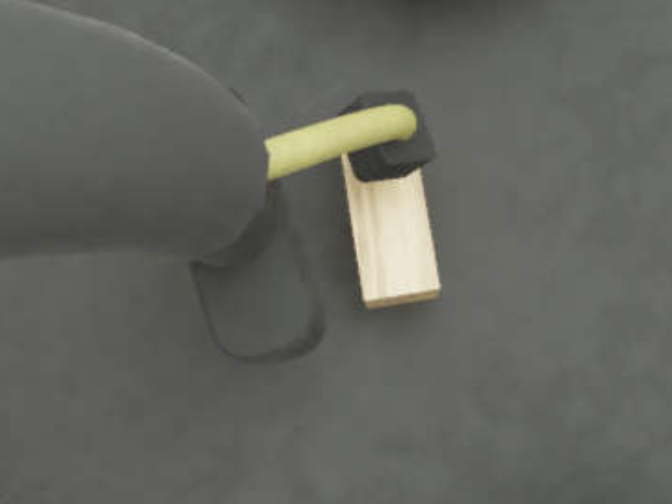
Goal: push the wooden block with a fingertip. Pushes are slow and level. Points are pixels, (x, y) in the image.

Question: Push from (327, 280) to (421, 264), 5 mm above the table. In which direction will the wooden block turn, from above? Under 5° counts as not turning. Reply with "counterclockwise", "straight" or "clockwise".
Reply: counterclockwise
